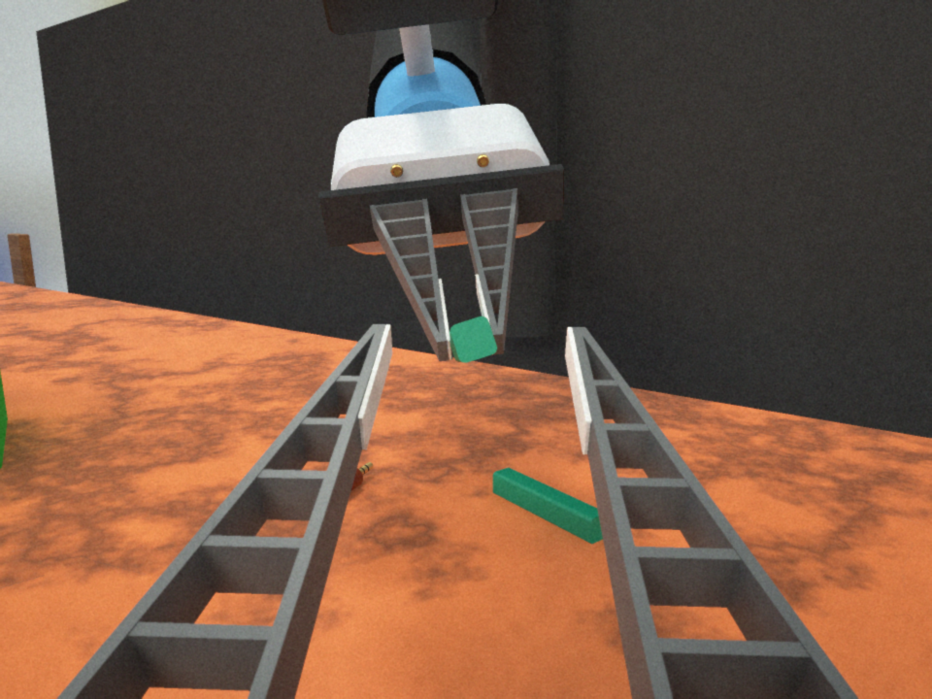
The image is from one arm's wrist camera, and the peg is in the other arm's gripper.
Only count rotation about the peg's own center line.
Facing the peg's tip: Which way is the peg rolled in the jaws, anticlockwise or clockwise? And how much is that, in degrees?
Anticlockwise, 11 degrees

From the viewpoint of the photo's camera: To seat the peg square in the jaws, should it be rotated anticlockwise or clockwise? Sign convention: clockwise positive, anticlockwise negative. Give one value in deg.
11

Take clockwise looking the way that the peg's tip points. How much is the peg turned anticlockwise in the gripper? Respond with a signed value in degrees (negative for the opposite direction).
-11

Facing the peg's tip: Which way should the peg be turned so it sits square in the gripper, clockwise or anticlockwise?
Clockwise
